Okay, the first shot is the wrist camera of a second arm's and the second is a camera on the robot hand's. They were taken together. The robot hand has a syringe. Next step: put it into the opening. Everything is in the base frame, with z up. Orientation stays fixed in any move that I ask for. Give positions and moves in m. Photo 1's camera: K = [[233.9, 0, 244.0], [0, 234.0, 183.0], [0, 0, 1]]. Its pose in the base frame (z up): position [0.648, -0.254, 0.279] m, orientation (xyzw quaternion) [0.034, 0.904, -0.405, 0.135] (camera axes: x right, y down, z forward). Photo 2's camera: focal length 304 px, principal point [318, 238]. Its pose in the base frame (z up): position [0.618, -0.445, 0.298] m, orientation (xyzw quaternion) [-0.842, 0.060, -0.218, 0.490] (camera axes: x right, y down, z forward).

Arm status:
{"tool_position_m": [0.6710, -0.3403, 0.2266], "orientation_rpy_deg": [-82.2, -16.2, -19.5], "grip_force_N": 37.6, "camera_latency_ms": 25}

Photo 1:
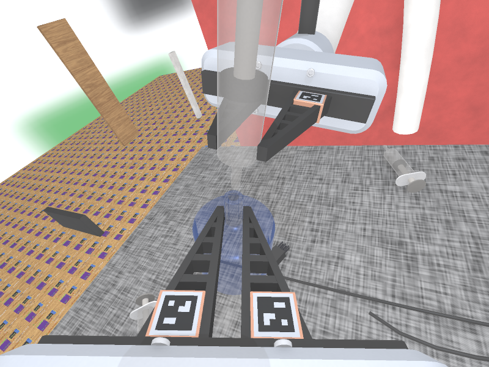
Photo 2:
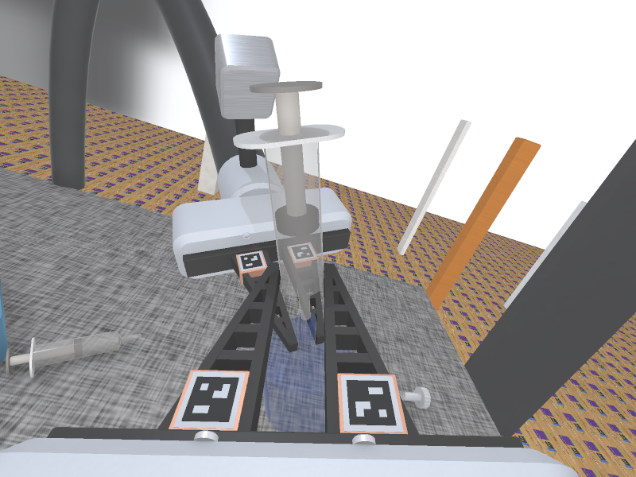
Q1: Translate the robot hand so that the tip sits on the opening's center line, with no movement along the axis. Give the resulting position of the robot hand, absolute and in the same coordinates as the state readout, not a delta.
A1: [0.6719, -0.3372, 0.2268]
